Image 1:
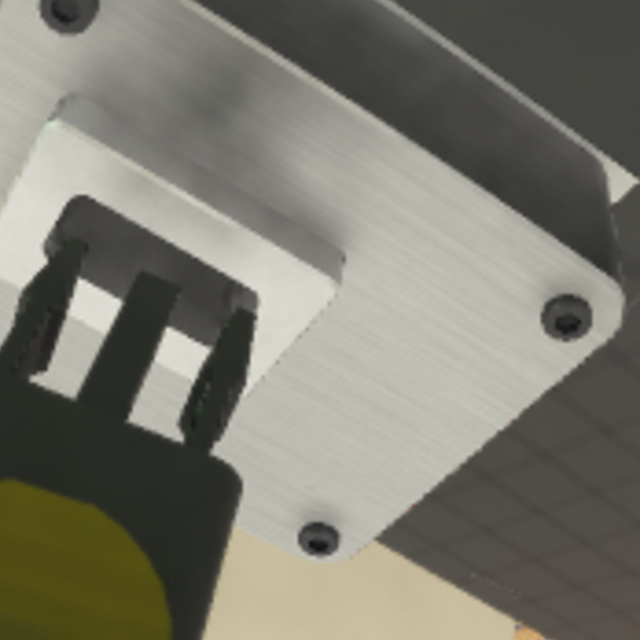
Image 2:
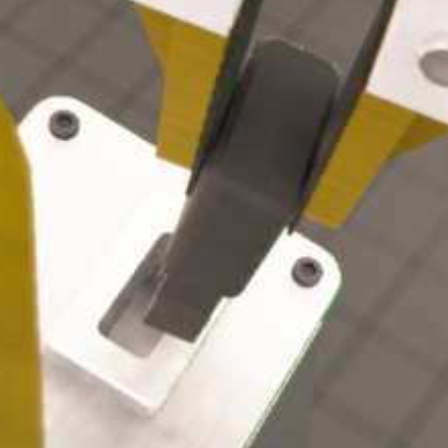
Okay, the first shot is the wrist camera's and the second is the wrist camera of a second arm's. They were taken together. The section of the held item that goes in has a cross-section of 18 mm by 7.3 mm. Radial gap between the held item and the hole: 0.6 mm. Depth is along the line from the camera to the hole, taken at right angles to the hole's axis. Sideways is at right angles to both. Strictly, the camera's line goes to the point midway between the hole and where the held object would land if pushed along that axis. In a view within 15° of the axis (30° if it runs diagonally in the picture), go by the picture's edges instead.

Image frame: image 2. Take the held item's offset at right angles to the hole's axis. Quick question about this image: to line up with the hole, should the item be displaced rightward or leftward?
It should be displaced leftward.

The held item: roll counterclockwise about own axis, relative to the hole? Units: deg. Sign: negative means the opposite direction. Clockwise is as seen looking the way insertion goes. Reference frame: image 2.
12

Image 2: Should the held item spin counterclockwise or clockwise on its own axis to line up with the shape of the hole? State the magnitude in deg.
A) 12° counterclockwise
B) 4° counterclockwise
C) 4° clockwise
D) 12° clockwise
D

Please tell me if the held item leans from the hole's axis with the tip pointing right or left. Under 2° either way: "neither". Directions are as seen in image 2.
left

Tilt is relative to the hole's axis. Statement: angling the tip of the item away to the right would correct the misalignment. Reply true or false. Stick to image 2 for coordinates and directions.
true

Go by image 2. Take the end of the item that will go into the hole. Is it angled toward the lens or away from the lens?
Toward the lens

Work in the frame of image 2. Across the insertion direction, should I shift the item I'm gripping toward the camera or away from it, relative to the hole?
I should shift it away from the camera.

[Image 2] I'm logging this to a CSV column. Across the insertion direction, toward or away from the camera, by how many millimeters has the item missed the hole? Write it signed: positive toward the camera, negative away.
0.9
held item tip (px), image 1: (150, 309)
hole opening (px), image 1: (150, 275)
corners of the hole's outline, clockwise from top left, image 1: (75, 188), (266, 297), (219, 354), (36, 254)
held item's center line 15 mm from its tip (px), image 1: (93, 431)
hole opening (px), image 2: (154, 293)
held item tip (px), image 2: (186, 283)
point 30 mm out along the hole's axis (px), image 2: (194, 184)
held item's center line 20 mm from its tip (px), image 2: (231, 205)
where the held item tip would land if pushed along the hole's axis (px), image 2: (176, 308)
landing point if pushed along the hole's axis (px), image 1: (171, 249)

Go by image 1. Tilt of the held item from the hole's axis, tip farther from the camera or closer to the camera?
farther
